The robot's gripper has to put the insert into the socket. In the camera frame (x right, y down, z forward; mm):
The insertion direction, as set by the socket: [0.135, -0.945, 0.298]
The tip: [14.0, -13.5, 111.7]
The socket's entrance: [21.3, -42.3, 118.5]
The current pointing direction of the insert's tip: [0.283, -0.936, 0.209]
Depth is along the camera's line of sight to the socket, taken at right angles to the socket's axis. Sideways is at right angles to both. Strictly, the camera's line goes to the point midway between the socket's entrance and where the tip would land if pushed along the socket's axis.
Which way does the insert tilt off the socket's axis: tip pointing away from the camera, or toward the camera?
toward
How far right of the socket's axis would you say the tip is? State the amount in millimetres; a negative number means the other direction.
-3.5
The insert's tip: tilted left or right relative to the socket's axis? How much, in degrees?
right, 9°
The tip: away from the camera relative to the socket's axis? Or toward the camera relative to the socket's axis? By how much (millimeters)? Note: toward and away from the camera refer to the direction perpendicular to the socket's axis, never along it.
away, 1.9 mm
